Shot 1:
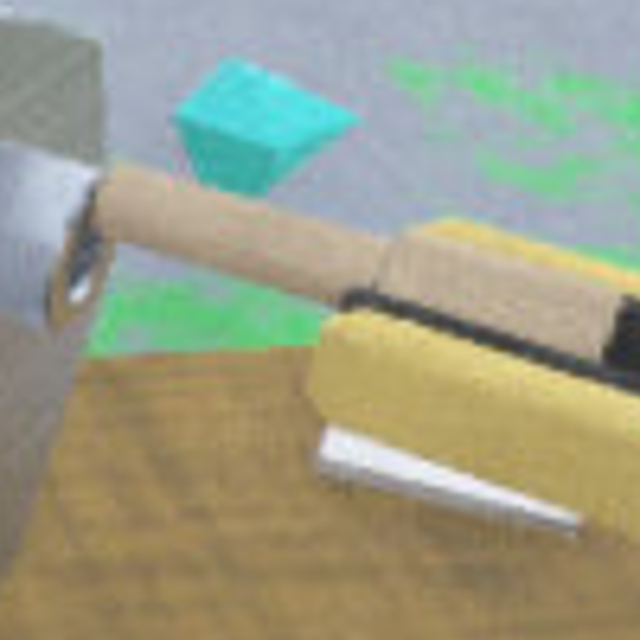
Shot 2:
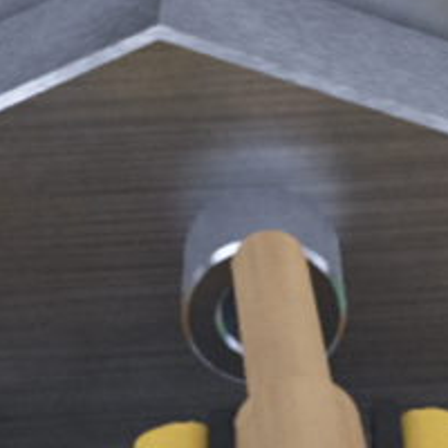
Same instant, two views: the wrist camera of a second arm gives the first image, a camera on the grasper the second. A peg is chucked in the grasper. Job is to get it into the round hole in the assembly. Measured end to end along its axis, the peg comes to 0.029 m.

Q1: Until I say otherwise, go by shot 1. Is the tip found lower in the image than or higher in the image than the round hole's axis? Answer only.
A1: Higher

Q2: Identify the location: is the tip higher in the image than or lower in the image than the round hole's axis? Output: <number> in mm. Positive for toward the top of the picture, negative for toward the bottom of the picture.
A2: 3.7

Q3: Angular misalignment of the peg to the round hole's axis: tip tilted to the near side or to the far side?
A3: Near side

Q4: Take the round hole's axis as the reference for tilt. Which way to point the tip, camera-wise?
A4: Away from the camera.

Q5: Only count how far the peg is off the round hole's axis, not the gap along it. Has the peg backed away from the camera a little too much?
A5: No

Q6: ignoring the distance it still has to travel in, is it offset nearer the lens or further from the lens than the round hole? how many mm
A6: nearer the lens, 1.5 mm
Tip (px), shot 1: (104,196)
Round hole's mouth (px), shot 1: (88,255)
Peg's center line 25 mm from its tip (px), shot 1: (521,323)
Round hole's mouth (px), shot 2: (264,315)
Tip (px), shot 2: (268,260)
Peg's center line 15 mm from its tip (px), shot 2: (292,402)
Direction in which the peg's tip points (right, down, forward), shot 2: [-0.10, -0.32, 0.94]
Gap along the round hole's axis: 0.2 mm
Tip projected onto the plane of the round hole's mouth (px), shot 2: (268,259)
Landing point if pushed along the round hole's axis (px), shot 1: (101,195)
